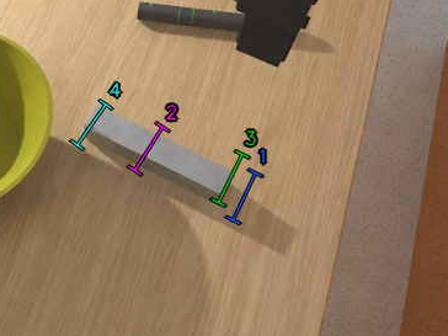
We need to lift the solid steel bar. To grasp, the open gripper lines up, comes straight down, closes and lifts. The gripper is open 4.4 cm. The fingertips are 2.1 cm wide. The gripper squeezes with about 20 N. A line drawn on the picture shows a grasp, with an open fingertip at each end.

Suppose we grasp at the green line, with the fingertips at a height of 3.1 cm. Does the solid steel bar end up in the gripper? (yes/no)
no
